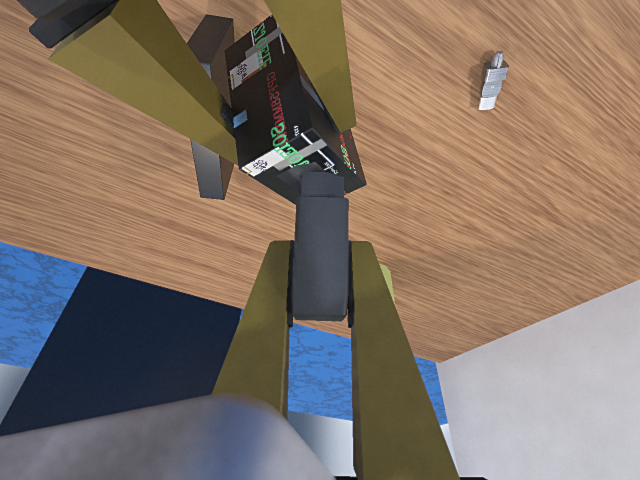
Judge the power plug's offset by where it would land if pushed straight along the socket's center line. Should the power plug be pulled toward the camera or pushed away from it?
pushed

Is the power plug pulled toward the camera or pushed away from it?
pulled

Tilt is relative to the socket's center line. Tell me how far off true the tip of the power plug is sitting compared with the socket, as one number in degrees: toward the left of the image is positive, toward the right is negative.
-13°

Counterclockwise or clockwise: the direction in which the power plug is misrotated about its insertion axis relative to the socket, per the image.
clockwise

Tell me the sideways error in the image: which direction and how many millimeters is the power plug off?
Right, 4.6 mm

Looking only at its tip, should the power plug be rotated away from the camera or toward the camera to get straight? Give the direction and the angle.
Away from the camera, 4°

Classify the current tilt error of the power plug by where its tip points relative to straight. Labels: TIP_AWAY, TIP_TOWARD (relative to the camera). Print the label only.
TIP_TOWARD

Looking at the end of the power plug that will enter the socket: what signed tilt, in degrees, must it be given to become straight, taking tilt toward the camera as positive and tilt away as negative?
-4°
